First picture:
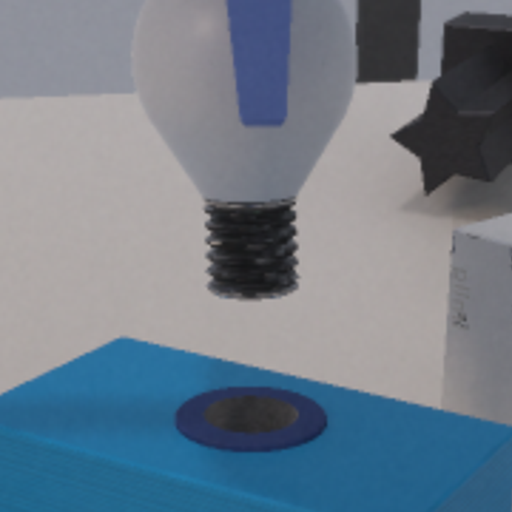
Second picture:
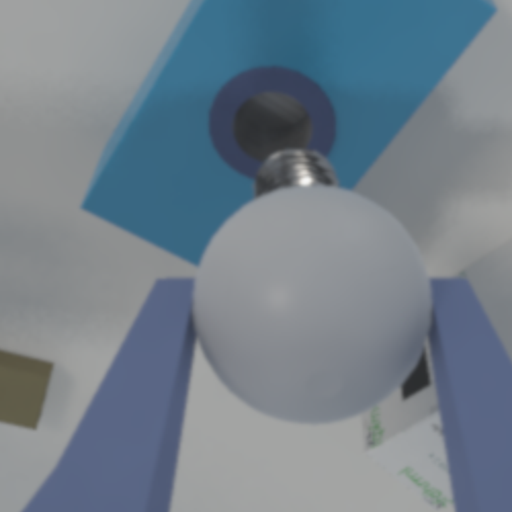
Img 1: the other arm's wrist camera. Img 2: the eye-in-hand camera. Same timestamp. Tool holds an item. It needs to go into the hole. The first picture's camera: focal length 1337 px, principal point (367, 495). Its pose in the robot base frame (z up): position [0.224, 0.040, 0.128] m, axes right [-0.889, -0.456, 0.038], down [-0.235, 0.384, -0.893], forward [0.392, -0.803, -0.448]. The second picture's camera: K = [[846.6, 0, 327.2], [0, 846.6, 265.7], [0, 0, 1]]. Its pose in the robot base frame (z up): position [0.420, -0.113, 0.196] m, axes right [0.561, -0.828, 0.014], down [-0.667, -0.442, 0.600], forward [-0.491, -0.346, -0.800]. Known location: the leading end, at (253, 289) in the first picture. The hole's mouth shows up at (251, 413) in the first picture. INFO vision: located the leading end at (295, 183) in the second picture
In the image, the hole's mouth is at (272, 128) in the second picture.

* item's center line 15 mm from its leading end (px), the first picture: (250, 205)
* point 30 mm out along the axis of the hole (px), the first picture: (250, 255)
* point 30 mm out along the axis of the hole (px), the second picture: (266, 203)
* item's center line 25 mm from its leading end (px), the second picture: (305, 254)
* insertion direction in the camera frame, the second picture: [-0.01, -0.60, 0.80]
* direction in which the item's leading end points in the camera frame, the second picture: [-0.10, -0.57, 0.81]
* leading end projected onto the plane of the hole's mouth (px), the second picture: (297, 131)
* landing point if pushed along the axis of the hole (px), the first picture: (253, 402)

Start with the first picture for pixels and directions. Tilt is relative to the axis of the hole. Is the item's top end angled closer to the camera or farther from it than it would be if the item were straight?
It's angled farther from the camera.

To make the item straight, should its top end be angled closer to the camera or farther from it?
It should be angled closer to the camera.

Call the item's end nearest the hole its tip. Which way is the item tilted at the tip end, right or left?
Right

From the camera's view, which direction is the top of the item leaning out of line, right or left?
Left

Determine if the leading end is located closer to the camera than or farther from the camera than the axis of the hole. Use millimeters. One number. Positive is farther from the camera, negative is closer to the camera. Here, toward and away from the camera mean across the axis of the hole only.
5.4

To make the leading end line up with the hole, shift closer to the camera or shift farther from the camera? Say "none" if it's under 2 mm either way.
closer
